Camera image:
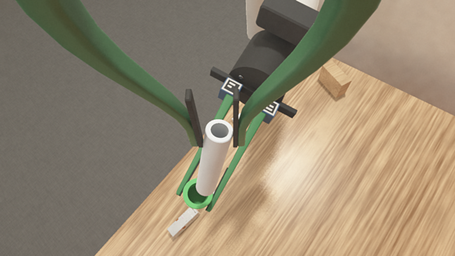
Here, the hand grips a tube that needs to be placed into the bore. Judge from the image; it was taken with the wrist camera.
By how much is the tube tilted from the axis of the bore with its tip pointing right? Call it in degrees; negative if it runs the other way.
-1.5
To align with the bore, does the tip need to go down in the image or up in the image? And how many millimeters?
3 mm down
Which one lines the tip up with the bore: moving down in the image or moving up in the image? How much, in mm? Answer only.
3 mm down
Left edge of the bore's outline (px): (187, 193)
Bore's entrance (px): (198, 193)
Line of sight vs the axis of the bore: 3.8 degrees
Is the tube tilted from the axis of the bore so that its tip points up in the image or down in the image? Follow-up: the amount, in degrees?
17.7 degrees down
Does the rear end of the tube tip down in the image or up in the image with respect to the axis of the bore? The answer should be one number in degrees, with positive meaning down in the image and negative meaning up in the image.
-17.7
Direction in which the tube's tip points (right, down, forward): [-0.16, 0.57, 0.80]
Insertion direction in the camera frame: [-0.14, 0.30, 0.94]
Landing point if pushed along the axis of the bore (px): (203, 189)
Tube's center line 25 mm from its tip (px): (210, 169)
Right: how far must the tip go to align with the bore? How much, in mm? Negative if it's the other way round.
-4
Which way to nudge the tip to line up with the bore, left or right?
Left
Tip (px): (205, 186)
